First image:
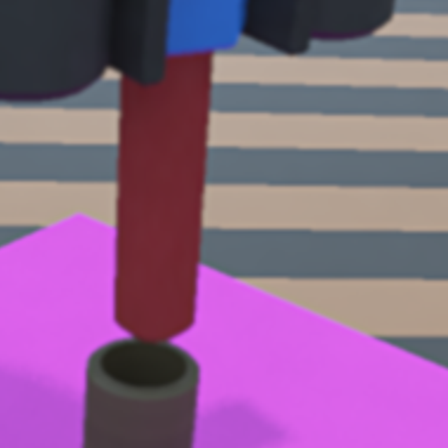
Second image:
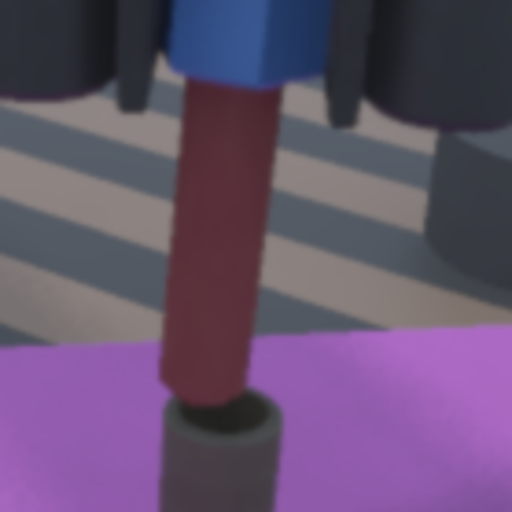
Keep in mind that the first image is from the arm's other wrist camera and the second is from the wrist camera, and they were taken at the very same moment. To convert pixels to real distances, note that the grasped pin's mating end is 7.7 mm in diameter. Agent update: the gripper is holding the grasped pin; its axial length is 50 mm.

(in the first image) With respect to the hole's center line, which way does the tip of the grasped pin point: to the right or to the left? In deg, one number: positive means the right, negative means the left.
1.3
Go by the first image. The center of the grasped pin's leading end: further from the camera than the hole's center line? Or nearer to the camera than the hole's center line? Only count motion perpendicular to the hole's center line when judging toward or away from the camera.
further
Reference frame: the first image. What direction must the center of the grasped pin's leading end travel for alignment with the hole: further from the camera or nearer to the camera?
nearer
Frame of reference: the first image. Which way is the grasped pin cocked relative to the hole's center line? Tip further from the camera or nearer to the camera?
further
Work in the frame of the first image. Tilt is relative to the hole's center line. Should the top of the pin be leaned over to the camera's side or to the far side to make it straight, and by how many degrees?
To the far side, 1.9 degrees.
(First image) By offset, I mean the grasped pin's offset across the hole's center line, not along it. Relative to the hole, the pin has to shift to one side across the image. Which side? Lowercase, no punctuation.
left
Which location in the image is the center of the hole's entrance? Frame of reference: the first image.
[143, 364]
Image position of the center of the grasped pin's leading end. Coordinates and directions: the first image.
[153, 326]
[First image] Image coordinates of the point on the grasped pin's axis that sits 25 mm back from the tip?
[166, 72]
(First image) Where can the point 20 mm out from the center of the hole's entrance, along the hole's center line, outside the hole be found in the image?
[158, 164]
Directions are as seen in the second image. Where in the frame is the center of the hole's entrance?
[223, 409]
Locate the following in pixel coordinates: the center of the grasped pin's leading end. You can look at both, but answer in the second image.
[201, 389]
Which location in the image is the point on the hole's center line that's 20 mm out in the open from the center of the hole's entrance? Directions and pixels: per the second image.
[239, 197]
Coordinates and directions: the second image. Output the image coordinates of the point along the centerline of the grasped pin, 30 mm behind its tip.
[238, 47]
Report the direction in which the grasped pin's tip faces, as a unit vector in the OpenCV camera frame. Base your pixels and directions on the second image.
[-0.10, 0.86, 0.50]
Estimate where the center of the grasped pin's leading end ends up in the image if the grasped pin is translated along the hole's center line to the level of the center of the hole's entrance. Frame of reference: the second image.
[199, 416]
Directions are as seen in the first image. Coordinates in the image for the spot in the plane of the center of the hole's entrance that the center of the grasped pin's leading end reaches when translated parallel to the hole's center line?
[151, 351]
